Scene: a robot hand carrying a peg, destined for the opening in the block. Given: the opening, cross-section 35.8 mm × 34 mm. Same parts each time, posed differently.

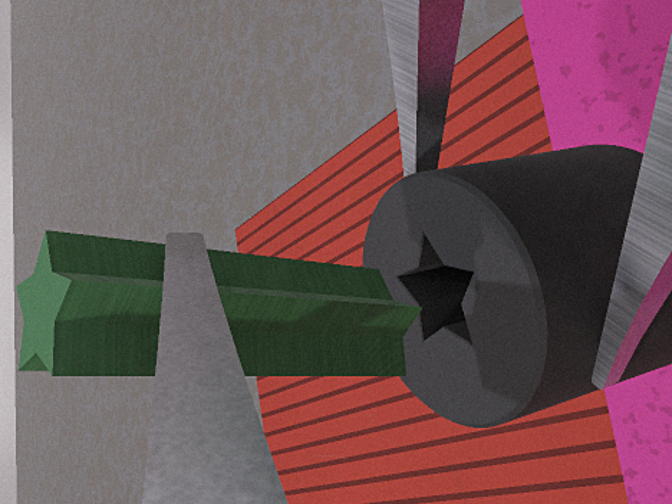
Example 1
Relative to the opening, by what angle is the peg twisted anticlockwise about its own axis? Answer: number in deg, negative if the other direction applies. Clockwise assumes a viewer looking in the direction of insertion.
0.0

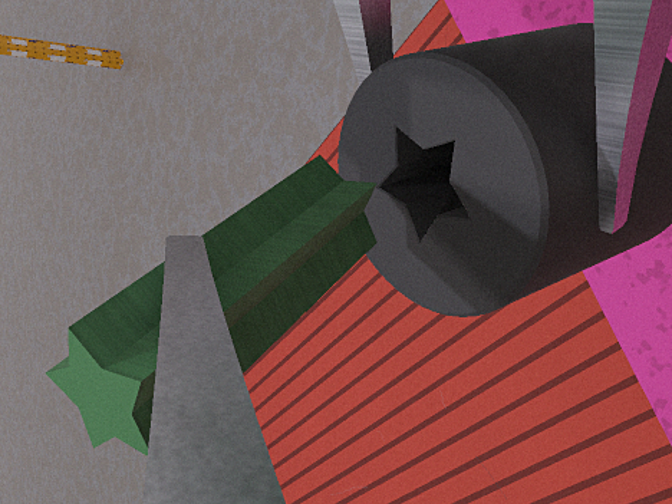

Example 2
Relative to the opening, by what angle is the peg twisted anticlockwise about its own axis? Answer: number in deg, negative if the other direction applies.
-20.2

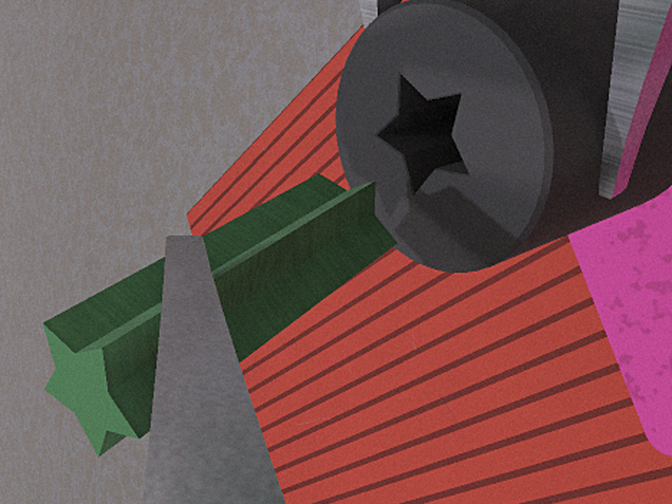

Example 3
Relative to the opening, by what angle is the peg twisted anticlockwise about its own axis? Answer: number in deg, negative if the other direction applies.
9.8

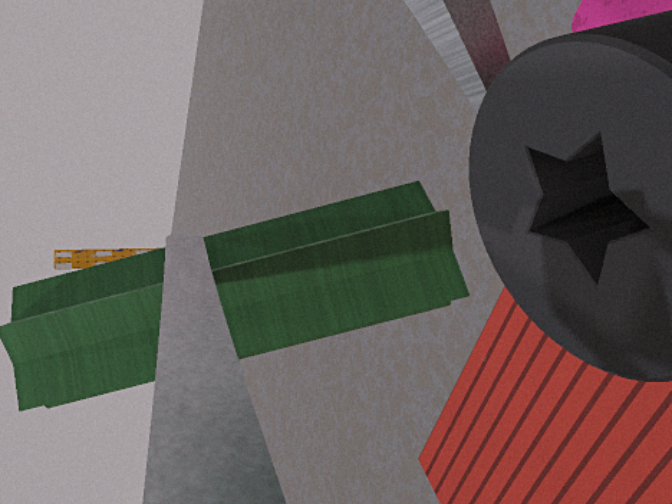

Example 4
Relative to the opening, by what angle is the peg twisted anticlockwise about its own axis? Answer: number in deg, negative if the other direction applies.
-19.5

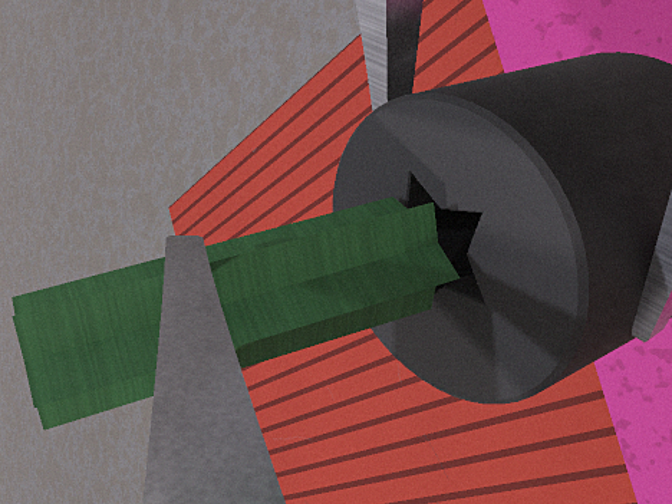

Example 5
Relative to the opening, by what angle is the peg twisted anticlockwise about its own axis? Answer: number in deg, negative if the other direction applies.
26.0

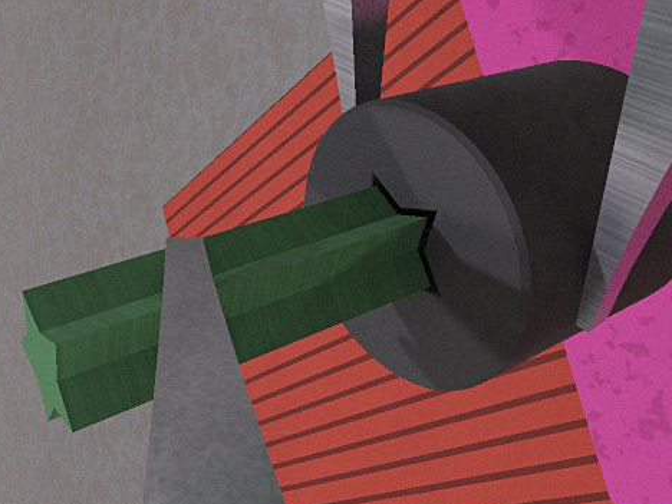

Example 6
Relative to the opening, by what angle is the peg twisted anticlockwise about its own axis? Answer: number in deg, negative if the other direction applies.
0.0

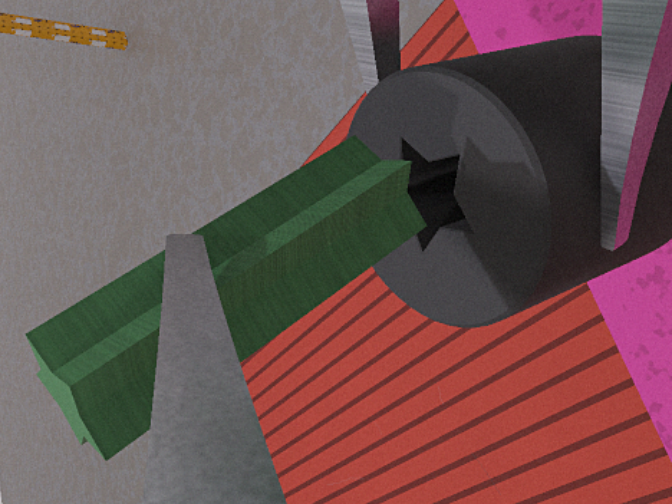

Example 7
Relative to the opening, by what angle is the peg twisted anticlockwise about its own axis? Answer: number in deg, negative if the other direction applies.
-10.1

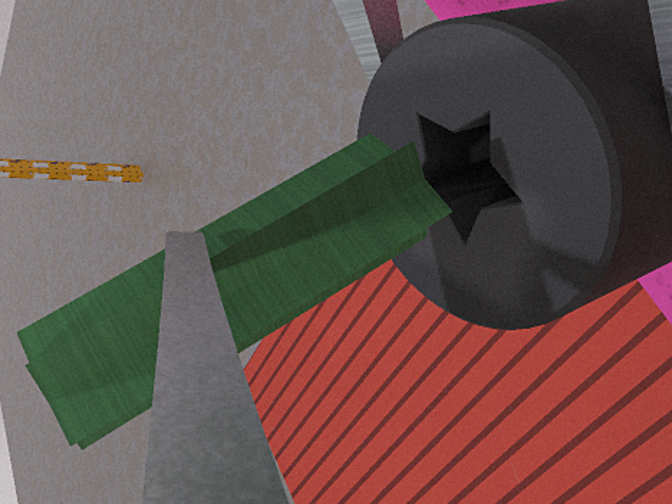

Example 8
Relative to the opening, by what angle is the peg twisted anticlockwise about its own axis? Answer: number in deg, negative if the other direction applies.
-1.7
